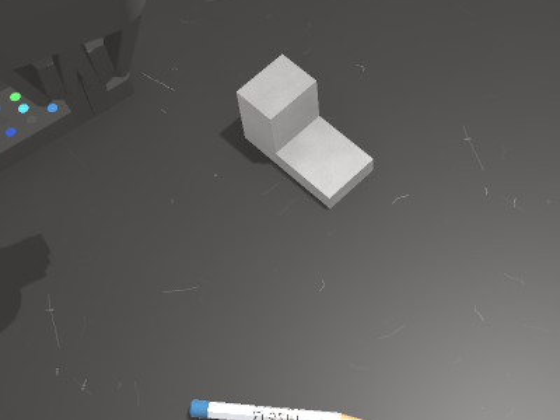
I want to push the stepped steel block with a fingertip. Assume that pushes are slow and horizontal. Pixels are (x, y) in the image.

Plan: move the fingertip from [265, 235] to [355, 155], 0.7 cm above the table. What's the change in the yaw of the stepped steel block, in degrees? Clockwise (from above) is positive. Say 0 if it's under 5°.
-45
